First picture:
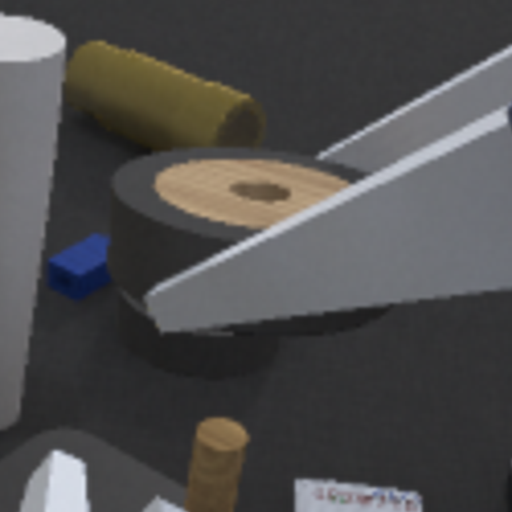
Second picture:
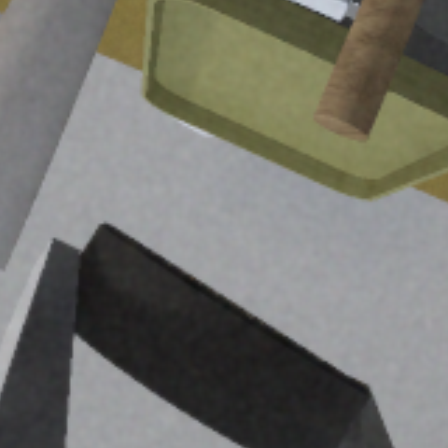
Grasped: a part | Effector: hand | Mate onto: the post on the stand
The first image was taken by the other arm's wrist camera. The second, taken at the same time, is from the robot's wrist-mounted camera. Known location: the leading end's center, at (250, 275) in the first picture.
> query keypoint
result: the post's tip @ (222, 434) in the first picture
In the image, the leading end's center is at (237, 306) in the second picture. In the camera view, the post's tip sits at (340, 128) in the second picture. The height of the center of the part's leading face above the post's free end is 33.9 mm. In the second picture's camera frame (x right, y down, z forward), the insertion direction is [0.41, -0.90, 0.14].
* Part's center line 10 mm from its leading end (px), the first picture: (256, 223)
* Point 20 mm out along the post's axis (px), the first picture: (237, 349)
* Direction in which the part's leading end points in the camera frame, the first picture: [-0.06, 0.91, 0.41]
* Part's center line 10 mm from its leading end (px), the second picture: (204, 358)
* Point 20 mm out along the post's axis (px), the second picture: (292, 238)
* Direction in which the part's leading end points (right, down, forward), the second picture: [0.54, -0.84, 0.08]
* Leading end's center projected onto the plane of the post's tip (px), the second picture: (319, 119)
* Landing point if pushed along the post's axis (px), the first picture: (224, 422)
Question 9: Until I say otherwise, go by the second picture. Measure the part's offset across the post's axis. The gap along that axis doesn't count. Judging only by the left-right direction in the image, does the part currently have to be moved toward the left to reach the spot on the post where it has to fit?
No
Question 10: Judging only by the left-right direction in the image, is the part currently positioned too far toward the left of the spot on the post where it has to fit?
Yes
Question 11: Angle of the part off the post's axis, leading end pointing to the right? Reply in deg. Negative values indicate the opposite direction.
9
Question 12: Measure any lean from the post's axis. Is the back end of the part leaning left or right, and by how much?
Left, 9°
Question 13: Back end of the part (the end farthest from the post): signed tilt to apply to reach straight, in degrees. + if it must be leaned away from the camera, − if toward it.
-2°
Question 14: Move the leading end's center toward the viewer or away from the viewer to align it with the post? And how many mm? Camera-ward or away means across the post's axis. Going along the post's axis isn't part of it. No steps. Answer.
0.2 mm away
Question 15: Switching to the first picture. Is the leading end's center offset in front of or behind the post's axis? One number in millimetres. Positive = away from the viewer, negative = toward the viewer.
3.7
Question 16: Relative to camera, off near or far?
Far
